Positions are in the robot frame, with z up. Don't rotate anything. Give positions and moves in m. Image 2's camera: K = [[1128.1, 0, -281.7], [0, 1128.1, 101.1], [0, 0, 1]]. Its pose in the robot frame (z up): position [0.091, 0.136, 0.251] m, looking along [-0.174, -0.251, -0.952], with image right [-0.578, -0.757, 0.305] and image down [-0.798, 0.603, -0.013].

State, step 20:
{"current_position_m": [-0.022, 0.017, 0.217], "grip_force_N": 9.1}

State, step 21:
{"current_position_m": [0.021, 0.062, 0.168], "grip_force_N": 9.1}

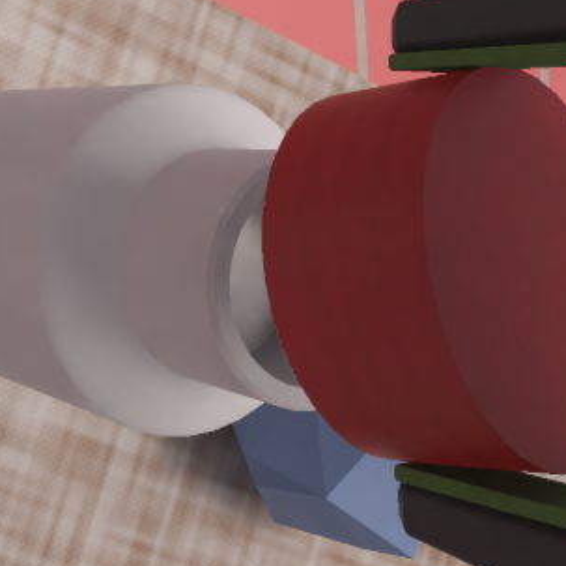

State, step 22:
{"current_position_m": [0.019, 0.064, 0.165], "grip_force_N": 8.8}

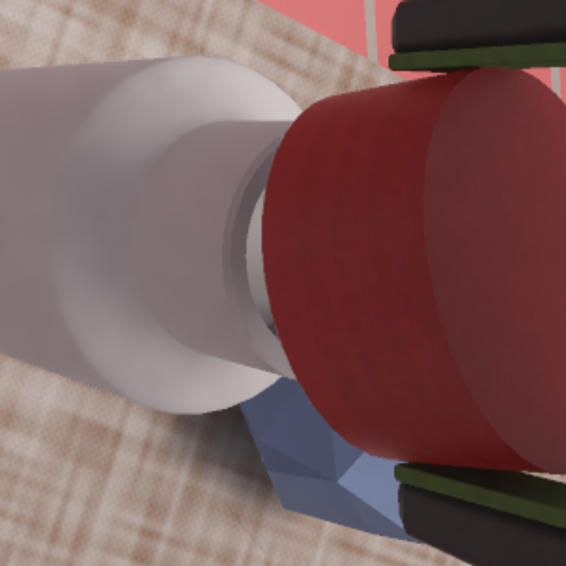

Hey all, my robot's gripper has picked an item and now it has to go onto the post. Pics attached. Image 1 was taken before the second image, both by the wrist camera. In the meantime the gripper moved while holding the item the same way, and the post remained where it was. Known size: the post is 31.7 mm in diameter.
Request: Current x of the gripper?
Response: 0.019 m
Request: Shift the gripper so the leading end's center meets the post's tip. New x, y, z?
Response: [0.012, 0.055, 0.149]
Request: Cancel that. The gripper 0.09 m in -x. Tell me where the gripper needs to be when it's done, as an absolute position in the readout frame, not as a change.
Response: [-0.071, 0.064, 0.165]
